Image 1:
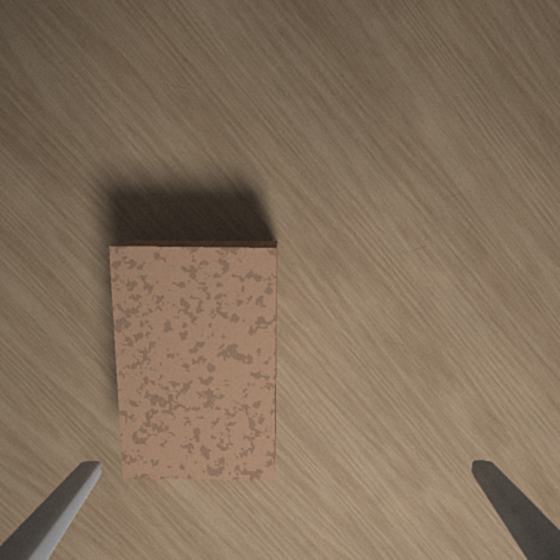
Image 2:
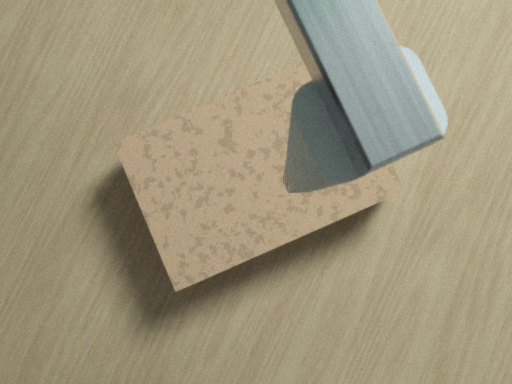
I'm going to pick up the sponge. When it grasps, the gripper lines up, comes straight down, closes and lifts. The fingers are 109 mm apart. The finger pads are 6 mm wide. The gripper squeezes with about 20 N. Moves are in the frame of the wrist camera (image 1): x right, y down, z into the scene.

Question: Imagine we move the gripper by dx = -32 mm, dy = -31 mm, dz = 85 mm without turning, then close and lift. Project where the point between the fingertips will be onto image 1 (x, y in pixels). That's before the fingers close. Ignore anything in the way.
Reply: (217, 330)

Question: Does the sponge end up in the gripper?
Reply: Yes
